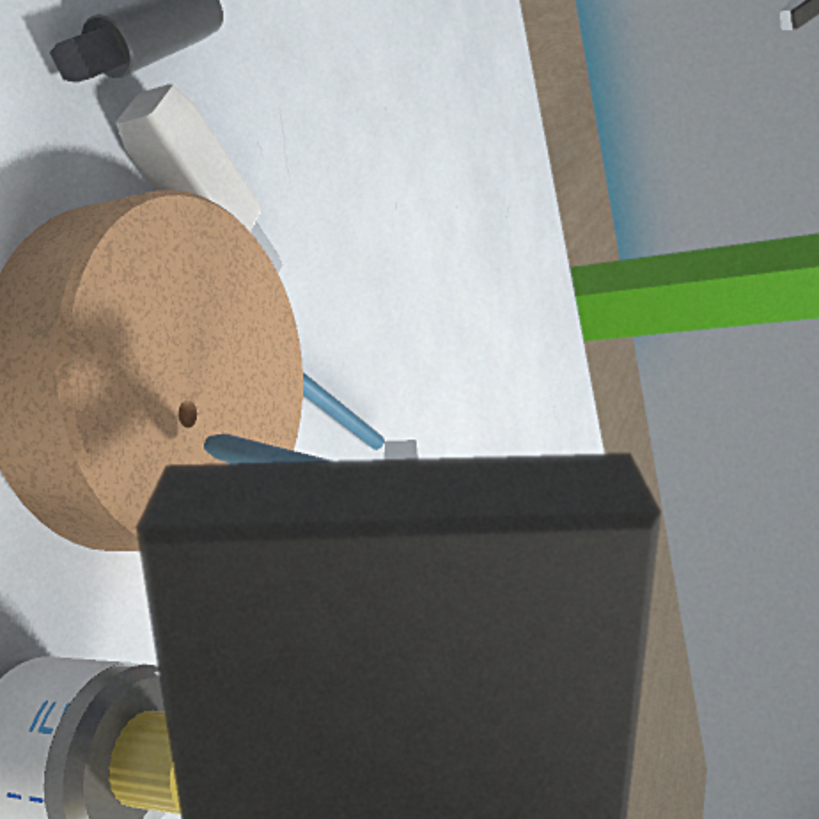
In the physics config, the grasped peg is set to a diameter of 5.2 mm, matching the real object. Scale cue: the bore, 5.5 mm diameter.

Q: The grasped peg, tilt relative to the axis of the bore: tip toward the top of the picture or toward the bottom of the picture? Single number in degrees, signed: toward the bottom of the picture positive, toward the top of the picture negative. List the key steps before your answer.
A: Tip at (209, 443)
10 mm back along its center line: (252, 454)
If it were straight, that would be at (251, 440)
The difference has a component of 13.7 px toward the bottom of the picture
At about 5.37 px/mm, that's 13.7 / 5.37 = 2.6 mm
Its tail end leans asin(2.6 / 10) = 15° that way, so its tip points toward the top of the picture
Answer: -15
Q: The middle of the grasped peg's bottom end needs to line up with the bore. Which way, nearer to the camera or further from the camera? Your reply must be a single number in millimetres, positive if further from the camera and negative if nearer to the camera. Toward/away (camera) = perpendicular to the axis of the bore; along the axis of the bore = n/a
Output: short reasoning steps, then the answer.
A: Tip at (209, 443), bore at (187, 414)
Gap along the axis ≈ 6.4 mm
Pushed straight in, it lands at (182, 445)
Its miss has a component of 6.2 px nearer to the camera
Scale that way ≈ 3.47 px/mm
Offset = 6.2 / 3.47 = 1.8 mm
Answer: +1.8
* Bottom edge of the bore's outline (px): (188, 428)
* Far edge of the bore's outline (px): (197, 413)
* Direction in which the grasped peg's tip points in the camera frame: [-0.91, -0.16, 0.39]
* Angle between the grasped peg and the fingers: 63 deg
